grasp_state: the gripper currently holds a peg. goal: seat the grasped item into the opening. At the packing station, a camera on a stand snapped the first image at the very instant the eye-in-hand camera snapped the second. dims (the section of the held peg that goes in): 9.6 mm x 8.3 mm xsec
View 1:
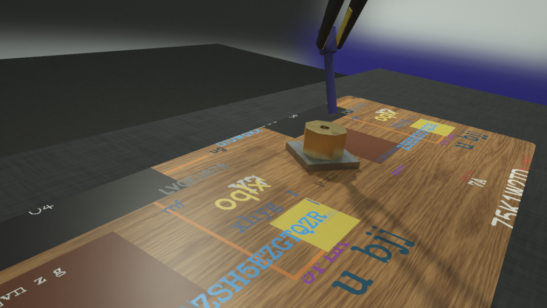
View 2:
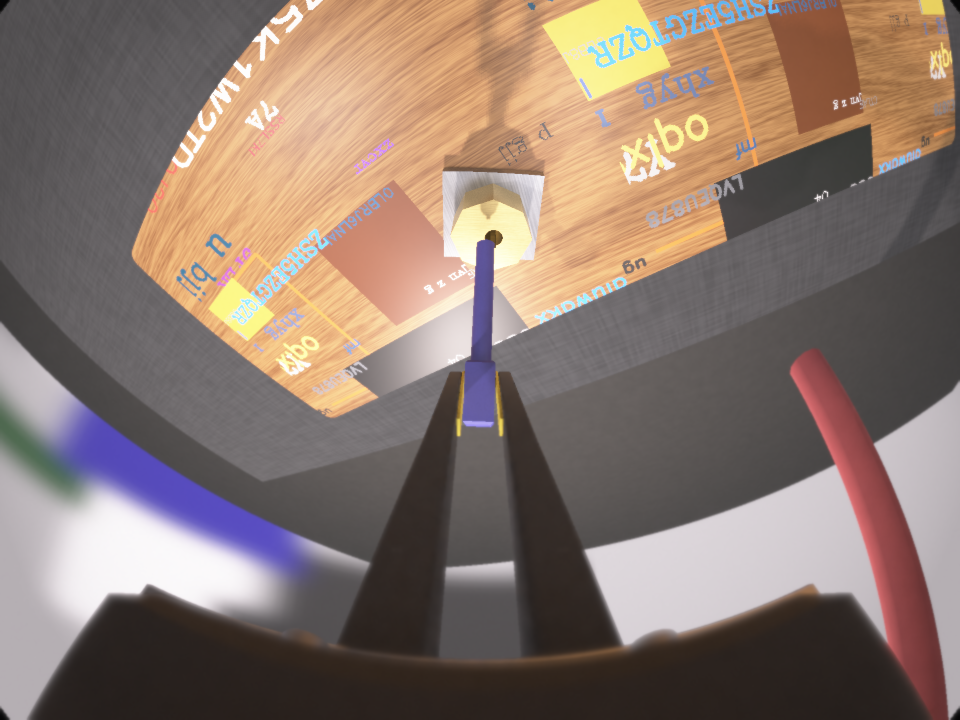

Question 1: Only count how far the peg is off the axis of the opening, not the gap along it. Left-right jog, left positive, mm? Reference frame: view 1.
5.2 mm

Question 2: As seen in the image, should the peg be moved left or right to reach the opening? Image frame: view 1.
Left

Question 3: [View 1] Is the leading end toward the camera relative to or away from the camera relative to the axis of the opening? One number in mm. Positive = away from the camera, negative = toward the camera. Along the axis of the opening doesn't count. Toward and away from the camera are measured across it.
-1.0

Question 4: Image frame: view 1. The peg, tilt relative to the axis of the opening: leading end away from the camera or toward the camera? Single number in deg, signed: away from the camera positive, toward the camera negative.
-26

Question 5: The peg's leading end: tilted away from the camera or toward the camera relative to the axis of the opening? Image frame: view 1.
toward

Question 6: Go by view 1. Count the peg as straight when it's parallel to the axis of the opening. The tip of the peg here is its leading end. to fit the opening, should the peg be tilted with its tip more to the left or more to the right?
left

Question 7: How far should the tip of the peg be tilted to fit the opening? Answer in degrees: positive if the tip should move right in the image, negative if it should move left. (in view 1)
-13°

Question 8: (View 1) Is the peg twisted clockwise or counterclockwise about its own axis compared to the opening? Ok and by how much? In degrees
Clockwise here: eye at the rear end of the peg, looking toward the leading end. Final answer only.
counterclockwise, 2°
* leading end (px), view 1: [332, 114]
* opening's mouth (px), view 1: [324, 127]
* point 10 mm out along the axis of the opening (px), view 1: [326, 117]
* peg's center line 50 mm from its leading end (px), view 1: [328, 59]
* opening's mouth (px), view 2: [493, 237]
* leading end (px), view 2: [485, 244]
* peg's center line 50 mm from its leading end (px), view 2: [481, 351]
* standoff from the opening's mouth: 13.5 mm
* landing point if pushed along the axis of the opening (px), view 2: [485, 231]
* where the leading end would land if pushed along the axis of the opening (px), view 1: [330, 128]

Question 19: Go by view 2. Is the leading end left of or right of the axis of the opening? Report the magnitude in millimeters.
left, 3.8 mm

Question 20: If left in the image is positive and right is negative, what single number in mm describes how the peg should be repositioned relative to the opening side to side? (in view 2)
-3.8 mm

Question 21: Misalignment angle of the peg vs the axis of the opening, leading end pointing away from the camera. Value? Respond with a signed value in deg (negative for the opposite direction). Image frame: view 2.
-29

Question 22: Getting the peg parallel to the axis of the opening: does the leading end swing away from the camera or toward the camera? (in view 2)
away
